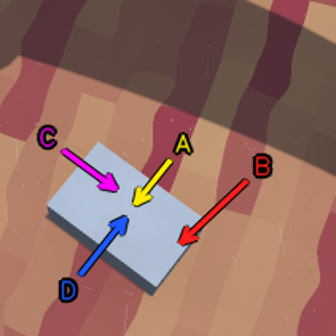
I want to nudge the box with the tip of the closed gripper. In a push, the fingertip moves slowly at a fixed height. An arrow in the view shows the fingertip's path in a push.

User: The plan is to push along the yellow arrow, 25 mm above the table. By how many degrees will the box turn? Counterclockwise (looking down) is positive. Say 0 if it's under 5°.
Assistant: 0
